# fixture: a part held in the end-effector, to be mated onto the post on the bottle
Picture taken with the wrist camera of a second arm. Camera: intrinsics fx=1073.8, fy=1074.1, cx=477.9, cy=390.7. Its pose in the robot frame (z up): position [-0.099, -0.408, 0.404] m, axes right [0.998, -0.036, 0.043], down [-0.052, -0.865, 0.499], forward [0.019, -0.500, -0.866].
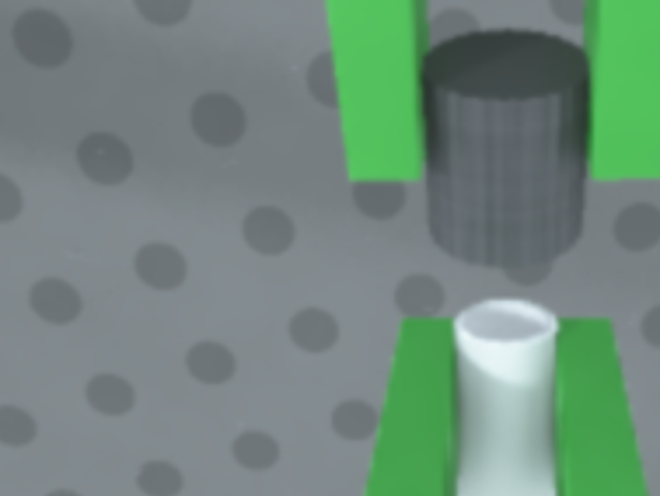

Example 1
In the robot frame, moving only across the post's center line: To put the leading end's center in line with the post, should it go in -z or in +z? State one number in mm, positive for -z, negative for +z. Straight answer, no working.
9
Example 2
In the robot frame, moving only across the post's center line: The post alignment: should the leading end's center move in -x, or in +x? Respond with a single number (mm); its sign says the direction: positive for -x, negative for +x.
-1
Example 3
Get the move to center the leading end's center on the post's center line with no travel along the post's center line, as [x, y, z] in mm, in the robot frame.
[0.7, 0.1, -9.5]
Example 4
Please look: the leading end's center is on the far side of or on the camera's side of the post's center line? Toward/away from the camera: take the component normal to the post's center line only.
camera's side
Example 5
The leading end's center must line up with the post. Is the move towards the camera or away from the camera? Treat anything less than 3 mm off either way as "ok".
away
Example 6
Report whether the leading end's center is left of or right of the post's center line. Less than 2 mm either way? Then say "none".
none
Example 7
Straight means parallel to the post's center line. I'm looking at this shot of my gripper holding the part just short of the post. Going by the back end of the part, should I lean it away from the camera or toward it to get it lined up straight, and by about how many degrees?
Away from the camera, 10°
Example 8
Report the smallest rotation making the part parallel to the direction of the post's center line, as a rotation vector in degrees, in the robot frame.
[-10, 0, -1]
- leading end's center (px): (505, 225)
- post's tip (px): (506, 320)
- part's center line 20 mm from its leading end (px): (505, 75)
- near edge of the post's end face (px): (506, 344)
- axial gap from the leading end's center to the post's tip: 18 mm
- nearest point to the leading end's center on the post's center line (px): (506, 199)
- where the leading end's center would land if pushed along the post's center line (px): (505, 352)
